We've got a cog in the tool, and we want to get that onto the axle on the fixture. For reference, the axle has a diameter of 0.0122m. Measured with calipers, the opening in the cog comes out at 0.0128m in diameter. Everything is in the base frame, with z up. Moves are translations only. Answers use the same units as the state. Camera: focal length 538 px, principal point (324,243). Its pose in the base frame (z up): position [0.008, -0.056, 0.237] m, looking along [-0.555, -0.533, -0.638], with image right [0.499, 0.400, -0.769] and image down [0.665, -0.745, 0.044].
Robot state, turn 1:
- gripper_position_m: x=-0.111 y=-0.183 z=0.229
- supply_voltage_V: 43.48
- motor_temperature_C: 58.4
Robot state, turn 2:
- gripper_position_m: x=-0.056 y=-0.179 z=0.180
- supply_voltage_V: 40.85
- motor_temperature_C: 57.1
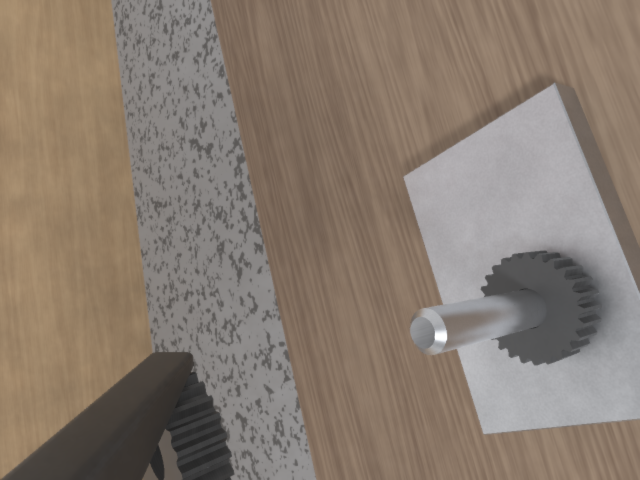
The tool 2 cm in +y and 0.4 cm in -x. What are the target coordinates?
x=-0.060 y=-0.159 z=0.180

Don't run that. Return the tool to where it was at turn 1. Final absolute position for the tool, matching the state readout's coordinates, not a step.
x=-0.111 y=-0.183 z=0.229
